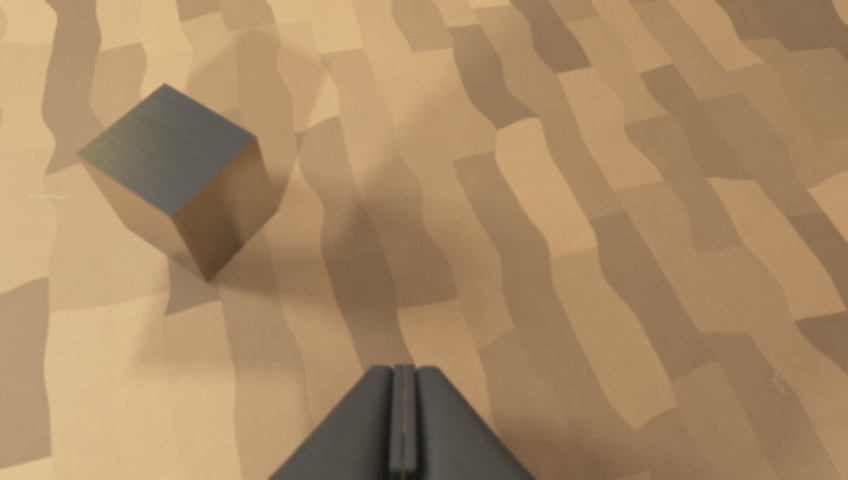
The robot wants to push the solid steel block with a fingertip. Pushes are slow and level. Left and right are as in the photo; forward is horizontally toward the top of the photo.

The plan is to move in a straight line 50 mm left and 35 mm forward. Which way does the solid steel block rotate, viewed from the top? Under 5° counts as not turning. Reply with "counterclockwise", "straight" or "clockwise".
clockwise

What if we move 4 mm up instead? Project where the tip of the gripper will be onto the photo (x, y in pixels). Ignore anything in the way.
(404, 390)
